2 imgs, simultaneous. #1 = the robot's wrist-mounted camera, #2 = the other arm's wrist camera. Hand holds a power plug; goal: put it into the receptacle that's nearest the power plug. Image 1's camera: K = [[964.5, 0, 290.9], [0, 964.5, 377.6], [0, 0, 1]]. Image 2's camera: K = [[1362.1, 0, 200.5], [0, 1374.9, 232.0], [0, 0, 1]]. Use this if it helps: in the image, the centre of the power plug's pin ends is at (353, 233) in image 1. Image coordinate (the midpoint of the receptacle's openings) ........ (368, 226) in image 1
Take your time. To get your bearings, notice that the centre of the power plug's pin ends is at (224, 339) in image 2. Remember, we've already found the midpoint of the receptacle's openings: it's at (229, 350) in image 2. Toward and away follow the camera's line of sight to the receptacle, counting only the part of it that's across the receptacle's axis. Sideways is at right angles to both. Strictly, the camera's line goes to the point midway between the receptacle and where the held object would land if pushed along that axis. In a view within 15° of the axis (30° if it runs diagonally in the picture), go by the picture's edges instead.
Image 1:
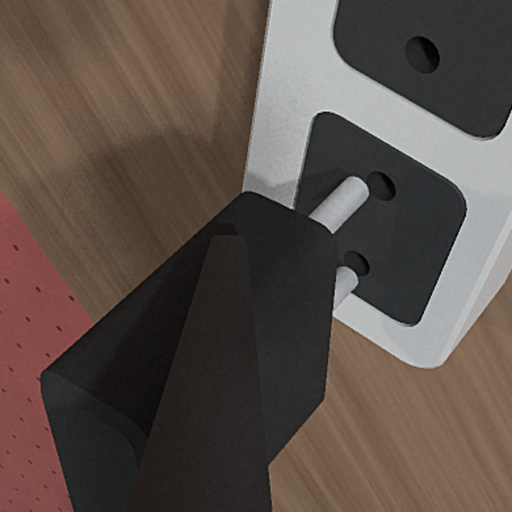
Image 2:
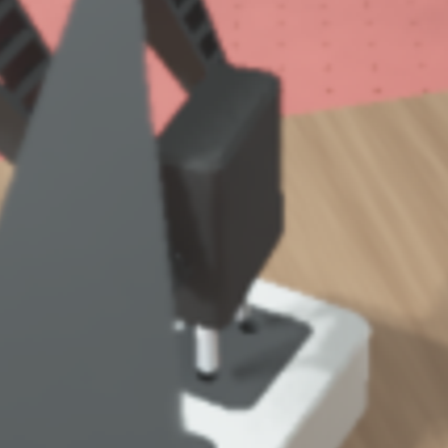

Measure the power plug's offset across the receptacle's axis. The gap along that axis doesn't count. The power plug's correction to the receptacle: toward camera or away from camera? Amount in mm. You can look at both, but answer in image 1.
Away from camera, 2 mm.
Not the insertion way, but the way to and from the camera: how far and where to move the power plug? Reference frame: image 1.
2 mm farther from the camera
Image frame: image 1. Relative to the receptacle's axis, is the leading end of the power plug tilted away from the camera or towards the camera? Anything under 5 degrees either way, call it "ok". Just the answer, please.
ok
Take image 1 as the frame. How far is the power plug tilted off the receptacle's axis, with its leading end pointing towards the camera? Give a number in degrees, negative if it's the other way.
-1
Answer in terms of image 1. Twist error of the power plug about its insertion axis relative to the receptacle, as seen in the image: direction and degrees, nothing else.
counterclockwise 9°
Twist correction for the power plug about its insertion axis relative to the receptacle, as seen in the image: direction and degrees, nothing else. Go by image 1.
clockwise 9°
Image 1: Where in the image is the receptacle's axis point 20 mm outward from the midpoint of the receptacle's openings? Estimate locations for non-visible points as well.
(300, 299)
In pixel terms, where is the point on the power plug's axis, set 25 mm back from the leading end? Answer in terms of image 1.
(263, 327)
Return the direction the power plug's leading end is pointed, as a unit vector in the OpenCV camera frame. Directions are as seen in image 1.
[0.56, -0.63, 0.53]
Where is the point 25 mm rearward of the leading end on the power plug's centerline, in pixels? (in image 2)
(221, 250)
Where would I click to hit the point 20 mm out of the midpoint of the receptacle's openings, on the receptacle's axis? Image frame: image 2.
(227, 280)
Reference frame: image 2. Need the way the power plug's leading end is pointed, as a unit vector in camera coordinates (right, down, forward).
[0.04, 0.81, 0.59]
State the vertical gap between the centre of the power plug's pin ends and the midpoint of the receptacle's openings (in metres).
0.005
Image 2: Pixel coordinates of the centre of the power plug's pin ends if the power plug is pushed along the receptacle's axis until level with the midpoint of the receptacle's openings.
(225, 356)
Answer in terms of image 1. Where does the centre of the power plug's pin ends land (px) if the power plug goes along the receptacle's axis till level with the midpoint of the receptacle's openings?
(369, 215)
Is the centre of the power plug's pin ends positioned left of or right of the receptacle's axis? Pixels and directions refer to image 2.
left
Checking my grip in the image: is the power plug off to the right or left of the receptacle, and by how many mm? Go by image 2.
Left, 1 mm
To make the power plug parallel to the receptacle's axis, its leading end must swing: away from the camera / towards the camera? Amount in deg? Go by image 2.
1 degree towards
